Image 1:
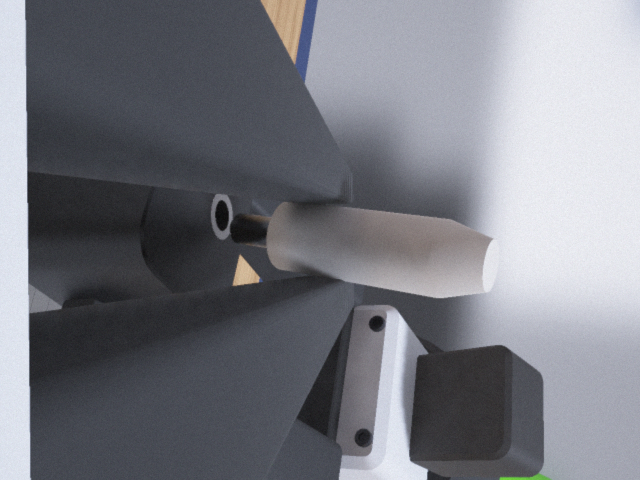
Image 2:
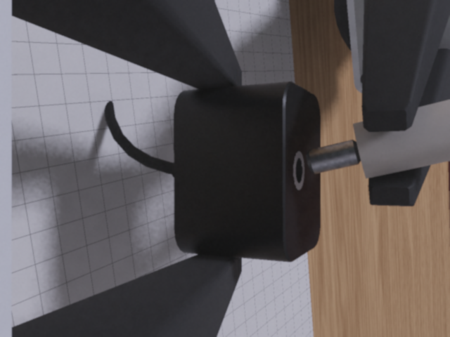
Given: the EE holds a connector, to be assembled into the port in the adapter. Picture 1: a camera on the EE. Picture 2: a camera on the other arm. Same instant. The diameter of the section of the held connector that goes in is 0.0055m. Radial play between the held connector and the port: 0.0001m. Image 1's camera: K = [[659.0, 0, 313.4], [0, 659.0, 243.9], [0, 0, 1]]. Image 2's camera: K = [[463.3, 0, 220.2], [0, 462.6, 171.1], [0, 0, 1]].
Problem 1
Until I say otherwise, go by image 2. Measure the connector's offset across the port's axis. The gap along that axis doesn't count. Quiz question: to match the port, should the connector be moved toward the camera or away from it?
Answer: Away from it
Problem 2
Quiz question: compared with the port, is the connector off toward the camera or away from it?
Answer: Toward it
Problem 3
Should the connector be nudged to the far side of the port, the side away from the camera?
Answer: Yes
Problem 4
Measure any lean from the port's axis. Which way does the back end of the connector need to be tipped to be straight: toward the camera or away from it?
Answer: The back end needs to be tipped toward the camera.
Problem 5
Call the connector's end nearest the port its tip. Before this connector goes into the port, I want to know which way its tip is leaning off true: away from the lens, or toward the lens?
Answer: Toward the lens
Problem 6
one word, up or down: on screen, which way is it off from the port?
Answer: up
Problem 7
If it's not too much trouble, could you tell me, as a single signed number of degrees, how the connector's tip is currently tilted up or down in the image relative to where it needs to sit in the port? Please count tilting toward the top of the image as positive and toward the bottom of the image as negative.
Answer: -12.7°
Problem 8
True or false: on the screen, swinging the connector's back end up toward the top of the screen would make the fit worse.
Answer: True
